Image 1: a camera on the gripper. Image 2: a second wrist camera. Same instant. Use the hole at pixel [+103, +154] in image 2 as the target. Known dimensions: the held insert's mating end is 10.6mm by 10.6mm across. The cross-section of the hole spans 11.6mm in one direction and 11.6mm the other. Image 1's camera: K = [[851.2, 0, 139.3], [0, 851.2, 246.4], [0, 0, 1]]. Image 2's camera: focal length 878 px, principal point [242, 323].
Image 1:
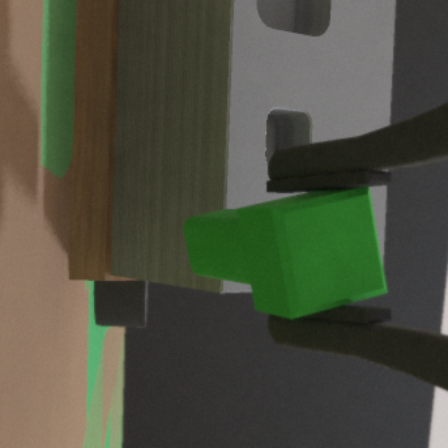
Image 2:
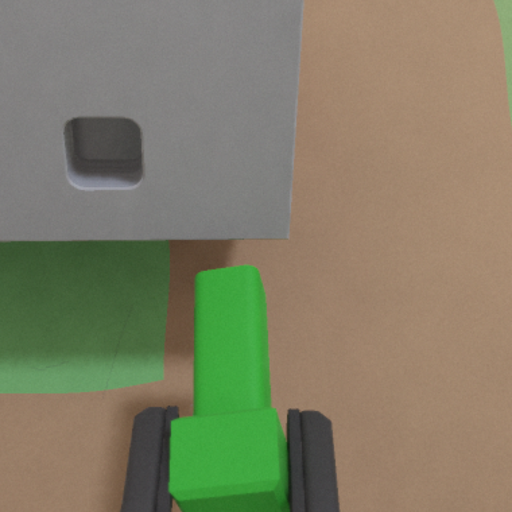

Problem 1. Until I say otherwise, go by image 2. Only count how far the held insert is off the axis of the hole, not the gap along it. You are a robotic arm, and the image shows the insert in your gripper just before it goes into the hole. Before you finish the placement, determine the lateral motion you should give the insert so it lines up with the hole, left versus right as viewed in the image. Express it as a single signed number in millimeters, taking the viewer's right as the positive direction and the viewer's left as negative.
-20.6 mm
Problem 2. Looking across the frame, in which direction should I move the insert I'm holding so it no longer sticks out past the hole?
To the left.
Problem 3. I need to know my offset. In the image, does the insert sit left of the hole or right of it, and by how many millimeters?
Right of it, 20.6 mm
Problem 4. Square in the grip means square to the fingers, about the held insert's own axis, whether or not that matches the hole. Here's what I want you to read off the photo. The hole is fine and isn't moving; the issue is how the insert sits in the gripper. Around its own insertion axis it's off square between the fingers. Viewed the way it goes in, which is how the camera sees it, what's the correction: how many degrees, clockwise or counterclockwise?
12 degrees clockwise
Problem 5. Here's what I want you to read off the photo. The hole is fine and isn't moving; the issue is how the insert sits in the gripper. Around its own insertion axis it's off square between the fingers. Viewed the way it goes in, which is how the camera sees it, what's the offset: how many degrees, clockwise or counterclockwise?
12 degrees counterclockwise
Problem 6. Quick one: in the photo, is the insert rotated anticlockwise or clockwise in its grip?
It's rotated anticlockwise in its grip.
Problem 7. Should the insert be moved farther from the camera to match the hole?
No
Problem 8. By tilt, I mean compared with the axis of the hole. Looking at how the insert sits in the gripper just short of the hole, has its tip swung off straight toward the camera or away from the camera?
Its tip has swung 16° toward the camera.
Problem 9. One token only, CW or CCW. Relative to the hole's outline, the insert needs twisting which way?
CW
